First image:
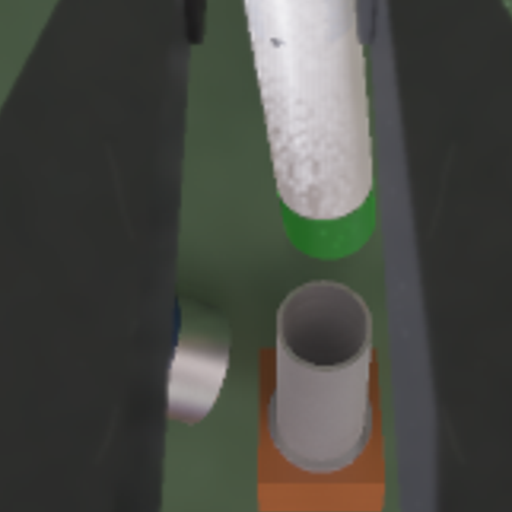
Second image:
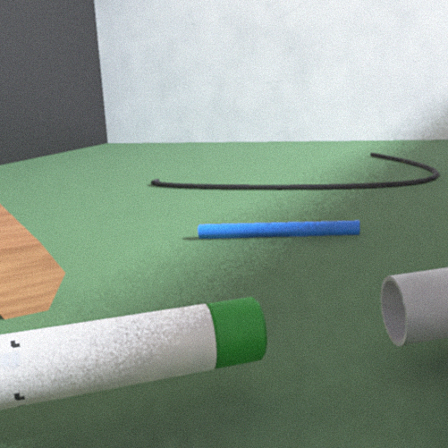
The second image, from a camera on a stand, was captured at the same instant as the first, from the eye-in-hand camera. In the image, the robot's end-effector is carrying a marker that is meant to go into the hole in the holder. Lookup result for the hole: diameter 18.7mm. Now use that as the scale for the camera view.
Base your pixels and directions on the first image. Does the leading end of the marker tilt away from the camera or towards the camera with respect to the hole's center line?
away
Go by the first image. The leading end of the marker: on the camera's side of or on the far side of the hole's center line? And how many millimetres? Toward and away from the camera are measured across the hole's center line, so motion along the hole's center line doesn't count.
camera's side, 1 mm
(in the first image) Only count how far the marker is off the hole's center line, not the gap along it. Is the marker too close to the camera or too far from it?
Too close
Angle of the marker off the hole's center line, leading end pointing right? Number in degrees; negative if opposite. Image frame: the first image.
+5
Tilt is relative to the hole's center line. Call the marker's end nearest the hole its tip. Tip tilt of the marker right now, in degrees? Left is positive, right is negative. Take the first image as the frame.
-5°
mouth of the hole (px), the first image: (324, 324)
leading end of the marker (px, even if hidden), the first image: (329, 219)
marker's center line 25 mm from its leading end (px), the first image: (320, 143)
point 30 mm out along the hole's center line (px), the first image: (327, 247)
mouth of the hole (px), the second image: (393, 310)
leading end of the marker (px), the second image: (258, 328)
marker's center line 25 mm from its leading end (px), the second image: (169, 343)
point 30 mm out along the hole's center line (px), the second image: (297, 326)
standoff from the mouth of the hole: 41 mm
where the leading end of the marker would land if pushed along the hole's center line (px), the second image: (393, 306)
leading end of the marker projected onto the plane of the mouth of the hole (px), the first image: (324, 330)
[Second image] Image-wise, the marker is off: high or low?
High
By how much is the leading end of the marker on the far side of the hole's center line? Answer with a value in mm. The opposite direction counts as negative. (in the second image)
0
